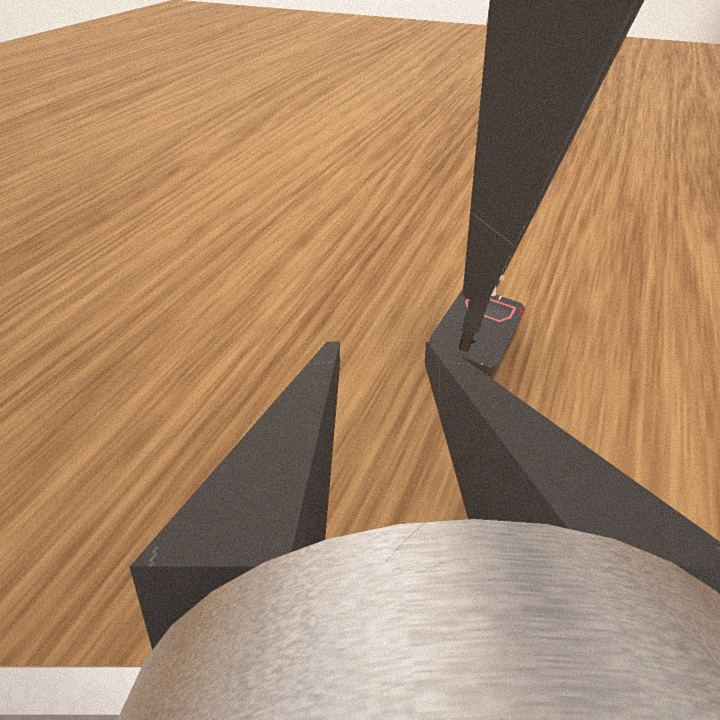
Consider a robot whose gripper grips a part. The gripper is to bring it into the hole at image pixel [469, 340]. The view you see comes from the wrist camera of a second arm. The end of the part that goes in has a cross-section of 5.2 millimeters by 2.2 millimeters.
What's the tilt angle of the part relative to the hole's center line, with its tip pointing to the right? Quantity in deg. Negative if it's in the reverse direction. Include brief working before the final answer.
Tip at (463, 349)
20 mm back along its center line: (474, 315)
If it were straight, that would be at (471, 318)
The difference has a component of 1.9 px to the right
At about 2.36 px/mm, that's 1.9 / 2.36 = 0.8 mm
Its upper end leans asin(0.8 / 20) = 2° that way, so its tip points to the left
=> -2
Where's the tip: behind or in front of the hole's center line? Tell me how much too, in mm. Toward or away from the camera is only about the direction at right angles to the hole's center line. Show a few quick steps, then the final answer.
Tip at (463, 349), hole at (469, 340)
Gap along the axis ≈ 3.3 mm
Pushed straight in, it lands at (462, 354)
Its miss has a component of 15.2 px toward the viewer
Scale that way ≈ 1.48 px/mm
Offset = 15.2 / 1.48 = 10.3 mm
=> 10.3 mm in front
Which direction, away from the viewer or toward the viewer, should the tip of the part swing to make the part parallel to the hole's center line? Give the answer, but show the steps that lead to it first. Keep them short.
If it were straight, the part would be seen about 44° from end-on
It's seen about 51° from end-on
Its upper end leans 51 - 44 = 7° away from the viewer, so its tip points toward the viewer
=> away
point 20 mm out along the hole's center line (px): (477, 310)
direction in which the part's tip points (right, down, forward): [-0.06, 0.73, 0.68]
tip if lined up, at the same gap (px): (470, 335)
